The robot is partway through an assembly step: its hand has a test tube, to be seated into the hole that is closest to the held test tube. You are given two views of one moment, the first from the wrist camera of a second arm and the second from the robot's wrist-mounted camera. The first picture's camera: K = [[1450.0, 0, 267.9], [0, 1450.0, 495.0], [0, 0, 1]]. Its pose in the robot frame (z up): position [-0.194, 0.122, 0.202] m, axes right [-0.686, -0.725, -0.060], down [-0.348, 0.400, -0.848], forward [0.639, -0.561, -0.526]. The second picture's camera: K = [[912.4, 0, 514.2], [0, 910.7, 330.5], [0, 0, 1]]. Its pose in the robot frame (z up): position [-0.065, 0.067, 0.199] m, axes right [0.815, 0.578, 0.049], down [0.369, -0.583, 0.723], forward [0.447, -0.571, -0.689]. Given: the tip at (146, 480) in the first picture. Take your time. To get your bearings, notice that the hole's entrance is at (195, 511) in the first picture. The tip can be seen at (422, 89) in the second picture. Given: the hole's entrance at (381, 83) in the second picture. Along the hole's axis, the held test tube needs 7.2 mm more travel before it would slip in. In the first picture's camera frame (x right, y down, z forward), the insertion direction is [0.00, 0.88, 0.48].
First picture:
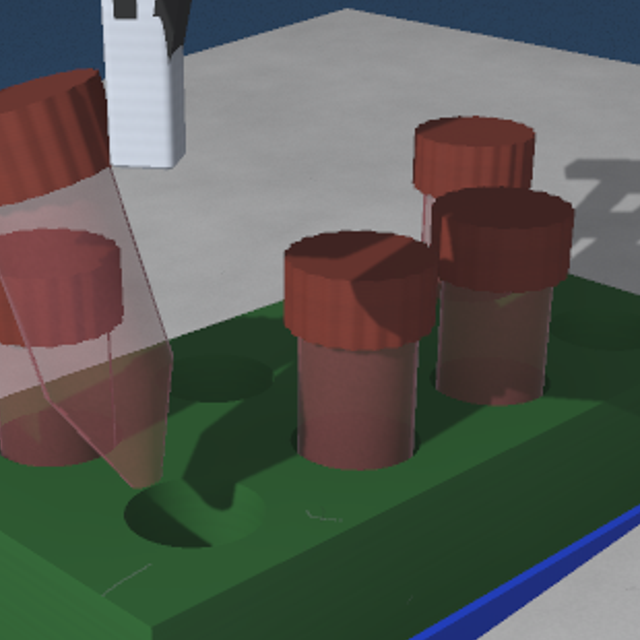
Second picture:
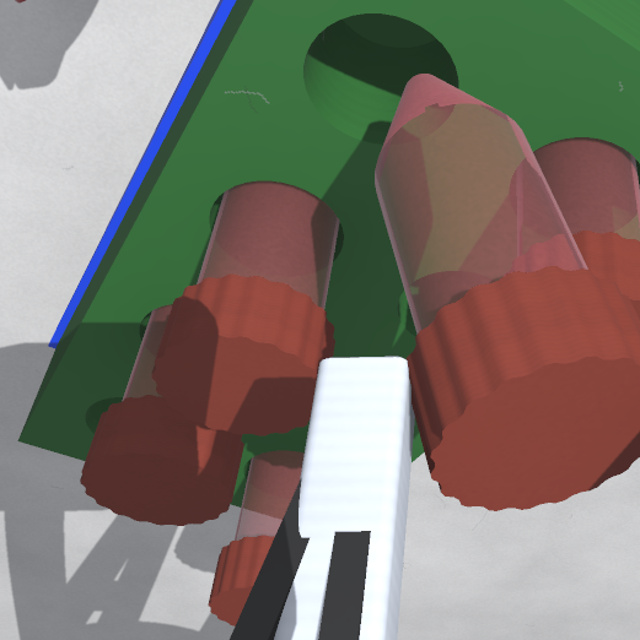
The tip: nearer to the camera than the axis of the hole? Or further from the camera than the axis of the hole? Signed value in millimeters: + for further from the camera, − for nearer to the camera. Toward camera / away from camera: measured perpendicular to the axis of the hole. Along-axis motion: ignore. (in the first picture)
-2
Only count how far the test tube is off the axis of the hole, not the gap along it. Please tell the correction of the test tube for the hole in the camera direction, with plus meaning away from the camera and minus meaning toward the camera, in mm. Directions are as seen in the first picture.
+2 mm
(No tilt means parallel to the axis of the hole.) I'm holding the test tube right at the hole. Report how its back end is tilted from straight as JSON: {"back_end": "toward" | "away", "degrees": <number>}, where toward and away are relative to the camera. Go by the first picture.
{"back_end": "away", "degrees": 4}
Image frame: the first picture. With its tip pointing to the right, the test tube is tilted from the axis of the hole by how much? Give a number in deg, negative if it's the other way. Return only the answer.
+15
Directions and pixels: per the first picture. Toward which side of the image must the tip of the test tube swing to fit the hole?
Left
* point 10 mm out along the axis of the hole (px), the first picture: (193, 457)
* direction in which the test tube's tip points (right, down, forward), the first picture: [0.27, 0.87, 0.42]
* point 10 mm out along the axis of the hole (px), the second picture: (375, 123)
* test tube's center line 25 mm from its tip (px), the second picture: (464, 201)
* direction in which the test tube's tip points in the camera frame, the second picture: [-0.28, -0.74, 0.62]
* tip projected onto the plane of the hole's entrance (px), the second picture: (425, 60)
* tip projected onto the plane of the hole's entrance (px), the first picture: (148, 519)
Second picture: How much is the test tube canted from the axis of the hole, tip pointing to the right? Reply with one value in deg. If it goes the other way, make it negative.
-16
